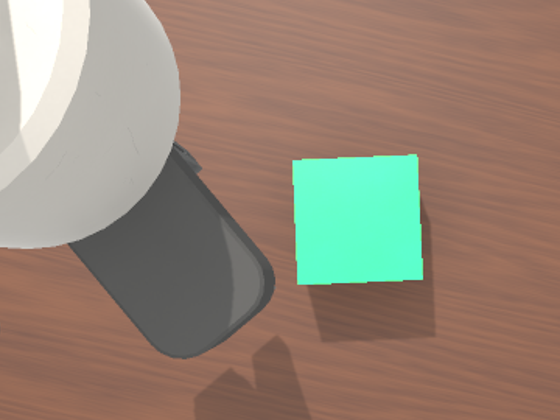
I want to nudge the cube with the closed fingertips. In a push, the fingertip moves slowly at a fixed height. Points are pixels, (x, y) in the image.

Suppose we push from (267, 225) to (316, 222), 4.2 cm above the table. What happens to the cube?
It slides along with almost no turn.
